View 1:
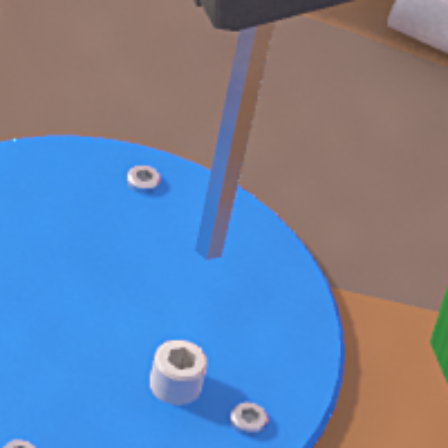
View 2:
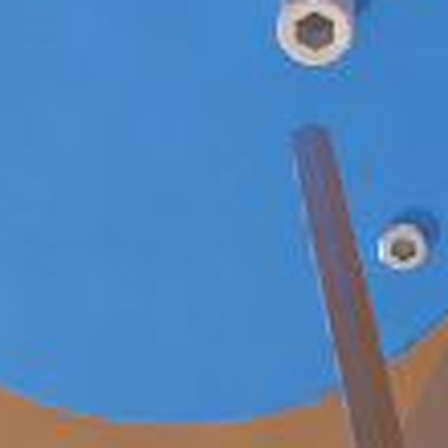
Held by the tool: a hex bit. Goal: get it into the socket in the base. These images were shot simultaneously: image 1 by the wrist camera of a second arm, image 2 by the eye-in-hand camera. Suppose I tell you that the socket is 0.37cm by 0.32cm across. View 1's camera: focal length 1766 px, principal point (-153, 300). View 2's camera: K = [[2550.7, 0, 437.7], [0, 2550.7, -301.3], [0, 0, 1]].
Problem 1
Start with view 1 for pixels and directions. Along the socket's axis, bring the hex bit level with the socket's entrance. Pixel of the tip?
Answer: (181, 362)

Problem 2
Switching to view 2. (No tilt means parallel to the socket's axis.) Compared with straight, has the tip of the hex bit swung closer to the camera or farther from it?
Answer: closer

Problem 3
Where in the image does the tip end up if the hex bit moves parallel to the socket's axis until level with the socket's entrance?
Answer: (321, 34)

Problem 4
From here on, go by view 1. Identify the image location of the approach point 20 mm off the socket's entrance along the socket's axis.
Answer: (209, 247)

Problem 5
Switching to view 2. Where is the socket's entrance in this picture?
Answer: (315, 31)

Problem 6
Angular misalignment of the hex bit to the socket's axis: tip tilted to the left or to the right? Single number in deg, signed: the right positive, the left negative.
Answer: -10

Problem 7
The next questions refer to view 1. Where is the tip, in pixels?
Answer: (209, 248)

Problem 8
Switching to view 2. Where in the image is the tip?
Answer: (309, 139)

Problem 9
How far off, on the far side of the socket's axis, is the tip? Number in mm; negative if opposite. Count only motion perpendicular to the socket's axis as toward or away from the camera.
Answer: 0.2

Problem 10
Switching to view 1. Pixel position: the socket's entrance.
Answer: (181, 358)

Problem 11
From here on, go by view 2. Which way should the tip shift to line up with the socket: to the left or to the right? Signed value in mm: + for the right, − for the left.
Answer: -0.5

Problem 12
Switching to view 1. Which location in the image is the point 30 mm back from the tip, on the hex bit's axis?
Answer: (244, 87)

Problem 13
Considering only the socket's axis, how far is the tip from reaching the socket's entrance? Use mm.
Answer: 20.4 mm

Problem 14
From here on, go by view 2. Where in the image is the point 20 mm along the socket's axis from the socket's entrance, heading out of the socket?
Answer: (302, 134)

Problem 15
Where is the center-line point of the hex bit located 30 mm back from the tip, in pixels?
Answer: (363, 382)
